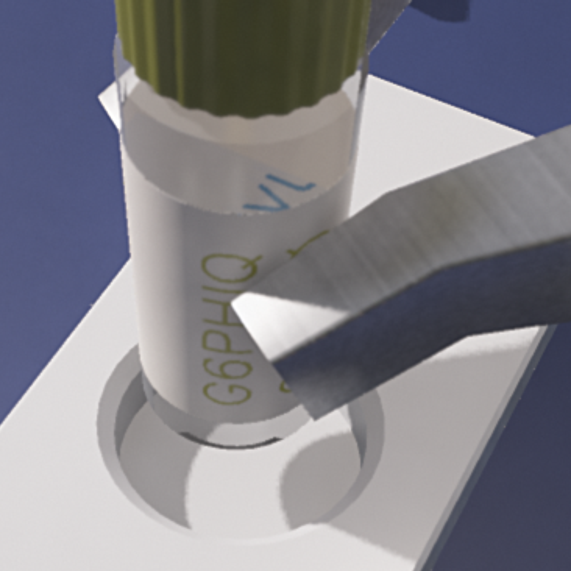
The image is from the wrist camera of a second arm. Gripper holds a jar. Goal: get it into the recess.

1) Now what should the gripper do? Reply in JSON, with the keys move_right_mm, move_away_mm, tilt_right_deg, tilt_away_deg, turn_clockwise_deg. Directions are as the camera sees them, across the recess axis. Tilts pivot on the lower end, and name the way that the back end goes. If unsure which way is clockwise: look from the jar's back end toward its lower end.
{"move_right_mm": 1.0, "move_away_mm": -3.0, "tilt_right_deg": 0, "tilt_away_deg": 0, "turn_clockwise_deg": 0}
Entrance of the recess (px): (241, 420)
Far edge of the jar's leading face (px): (235, 326)
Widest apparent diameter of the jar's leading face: 148 px
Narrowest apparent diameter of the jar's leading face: 118 px
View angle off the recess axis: 36 degrees
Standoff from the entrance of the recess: 3.2 mm
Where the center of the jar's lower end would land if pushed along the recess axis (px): (234, 400)
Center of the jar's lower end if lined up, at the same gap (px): (241, 404)
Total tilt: 0 degrees
